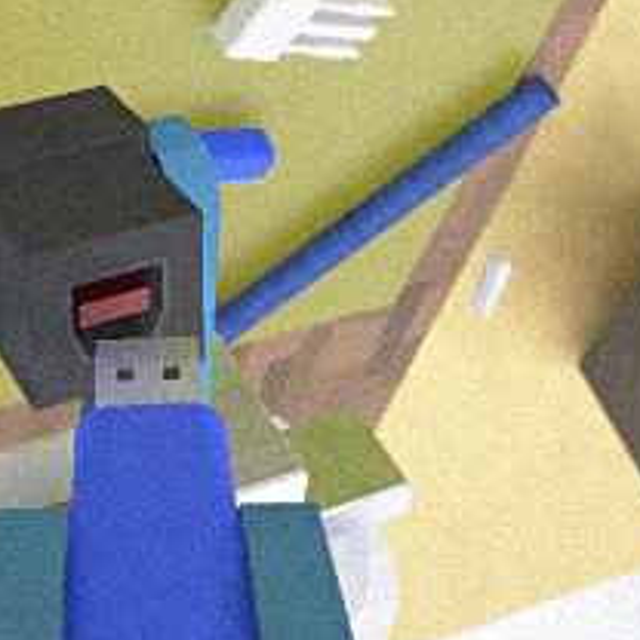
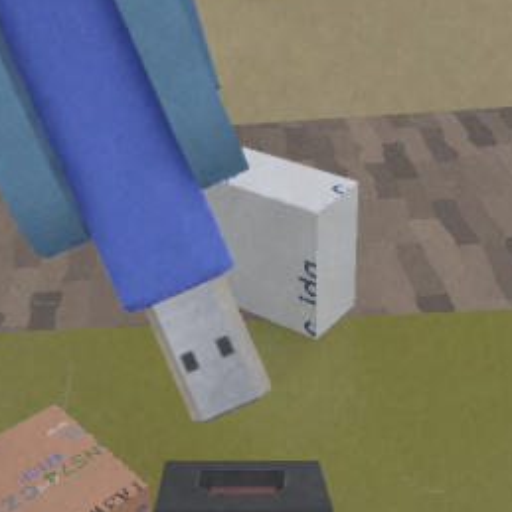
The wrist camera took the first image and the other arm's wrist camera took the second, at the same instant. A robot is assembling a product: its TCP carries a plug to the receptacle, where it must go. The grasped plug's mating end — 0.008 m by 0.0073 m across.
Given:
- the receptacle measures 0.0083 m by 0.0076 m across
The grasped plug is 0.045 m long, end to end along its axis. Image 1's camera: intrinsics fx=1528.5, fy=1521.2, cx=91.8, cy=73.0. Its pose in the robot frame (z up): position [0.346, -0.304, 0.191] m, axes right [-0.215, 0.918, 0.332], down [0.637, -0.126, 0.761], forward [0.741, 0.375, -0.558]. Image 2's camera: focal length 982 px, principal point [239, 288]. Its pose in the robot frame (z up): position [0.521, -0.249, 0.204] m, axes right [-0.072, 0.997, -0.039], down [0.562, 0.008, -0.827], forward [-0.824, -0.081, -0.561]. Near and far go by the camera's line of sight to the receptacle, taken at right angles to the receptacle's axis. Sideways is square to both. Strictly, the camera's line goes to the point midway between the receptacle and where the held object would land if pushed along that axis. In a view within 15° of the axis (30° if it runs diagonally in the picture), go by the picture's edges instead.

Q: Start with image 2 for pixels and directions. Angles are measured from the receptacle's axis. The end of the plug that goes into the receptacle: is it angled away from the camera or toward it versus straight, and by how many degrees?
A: Toward the camera, 6°
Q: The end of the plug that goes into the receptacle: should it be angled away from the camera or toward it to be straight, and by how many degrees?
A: Away from the camera, 6°
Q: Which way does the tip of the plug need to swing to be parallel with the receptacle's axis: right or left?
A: Left
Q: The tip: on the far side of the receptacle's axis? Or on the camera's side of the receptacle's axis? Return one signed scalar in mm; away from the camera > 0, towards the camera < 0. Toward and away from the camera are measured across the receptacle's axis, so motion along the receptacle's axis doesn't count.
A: -1.1
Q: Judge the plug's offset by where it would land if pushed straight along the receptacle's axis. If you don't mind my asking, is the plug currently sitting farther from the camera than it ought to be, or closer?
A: closer
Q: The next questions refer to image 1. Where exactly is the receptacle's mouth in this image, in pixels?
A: [118, 312]
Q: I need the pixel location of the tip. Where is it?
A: [148, 376]
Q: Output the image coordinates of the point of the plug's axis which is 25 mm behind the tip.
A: [157, 578]
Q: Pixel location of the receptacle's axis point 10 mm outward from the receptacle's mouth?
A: [170, 376]
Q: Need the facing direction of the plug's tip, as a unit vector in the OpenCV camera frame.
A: [0.01, -0.34, 0.94]
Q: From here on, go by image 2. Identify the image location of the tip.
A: [233, 406]
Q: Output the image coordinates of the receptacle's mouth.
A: [242, 482]
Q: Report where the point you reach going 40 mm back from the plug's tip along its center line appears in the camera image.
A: [63, 19]
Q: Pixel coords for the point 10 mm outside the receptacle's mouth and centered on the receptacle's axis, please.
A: [242, 381]
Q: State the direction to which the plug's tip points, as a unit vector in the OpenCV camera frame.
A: [0.40, 0.92, 0.01]
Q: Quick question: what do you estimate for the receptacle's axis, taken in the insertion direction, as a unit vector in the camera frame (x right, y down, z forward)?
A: [0.00, 0.99, 0.11]
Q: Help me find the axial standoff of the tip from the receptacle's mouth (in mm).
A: 7.9 mm
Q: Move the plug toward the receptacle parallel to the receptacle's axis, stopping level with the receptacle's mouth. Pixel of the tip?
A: [233, 486]
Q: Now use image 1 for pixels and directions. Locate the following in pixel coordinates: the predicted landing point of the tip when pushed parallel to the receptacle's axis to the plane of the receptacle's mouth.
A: [109, 326]
